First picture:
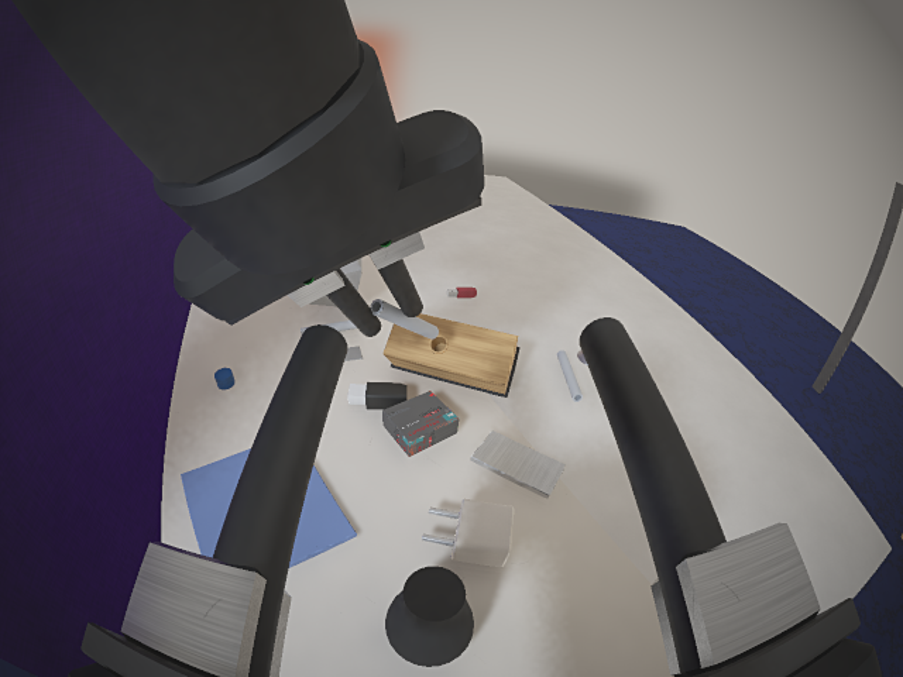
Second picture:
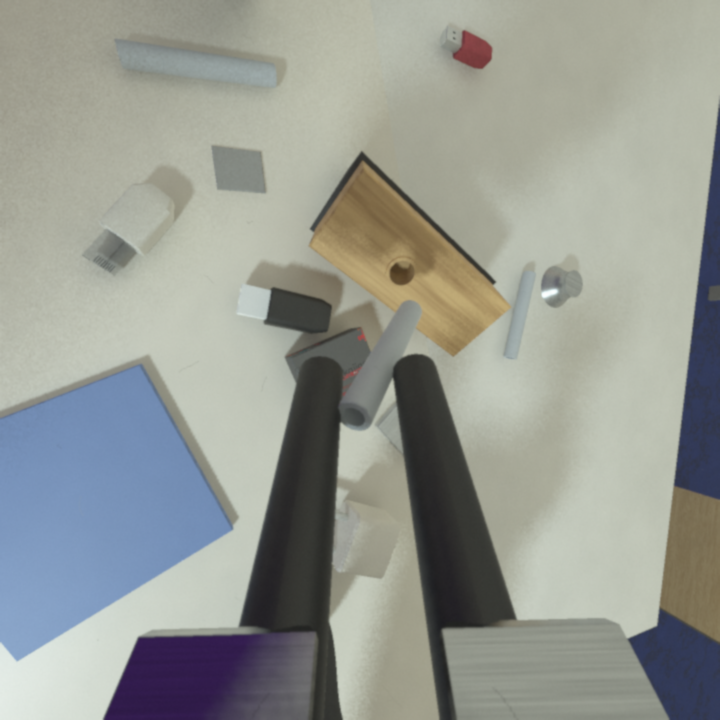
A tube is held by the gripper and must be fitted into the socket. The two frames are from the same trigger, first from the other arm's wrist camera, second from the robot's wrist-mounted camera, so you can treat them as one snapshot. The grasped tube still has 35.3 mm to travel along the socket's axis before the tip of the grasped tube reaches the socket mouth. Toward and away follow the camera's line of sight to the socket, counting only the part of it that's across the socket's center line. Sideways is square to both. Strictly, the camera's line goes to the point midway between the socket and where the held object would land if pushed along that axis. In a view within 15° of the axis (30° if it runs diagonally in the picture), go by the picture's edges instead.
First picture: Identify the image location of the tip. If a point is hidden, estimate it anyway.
[432, 332]

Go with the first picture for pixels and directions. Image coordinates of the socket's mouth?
[438, 344]

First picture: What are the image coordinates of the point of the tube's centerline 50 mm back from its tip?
[393, 314]

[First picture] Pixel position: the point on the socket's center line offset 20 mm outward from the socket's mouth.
[434, 335]

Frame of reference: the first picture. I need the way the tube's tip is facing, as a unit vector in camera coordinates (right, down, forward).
[0.41, 0.22, 0.89]

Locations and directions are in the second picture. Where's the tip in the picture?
[410, 311]

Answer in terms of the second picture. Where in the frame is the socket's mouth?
[401, 273]

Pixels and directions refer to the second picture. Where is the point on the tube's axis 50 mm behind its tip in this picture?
[374, 378]

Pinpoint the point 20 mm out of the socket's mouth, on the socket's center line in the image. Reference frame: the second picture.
[406, 289]

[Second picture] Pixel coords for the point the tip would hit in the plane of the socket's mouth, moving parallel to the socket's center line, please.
[401, 279]

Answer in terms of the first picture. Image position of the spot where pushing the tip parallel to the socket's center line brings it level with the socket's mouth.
[439, 347]

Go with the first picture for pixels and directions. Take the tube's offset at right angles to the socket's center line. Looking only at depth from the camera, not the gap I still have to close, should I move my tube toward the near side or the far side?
Toward the far side.

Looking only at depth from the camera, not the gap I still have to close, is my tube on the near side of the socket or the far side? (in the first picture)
It's on the near side.

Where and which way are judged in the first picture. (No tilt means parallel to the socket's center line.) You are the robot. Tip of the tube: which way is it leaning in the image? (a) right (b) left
a
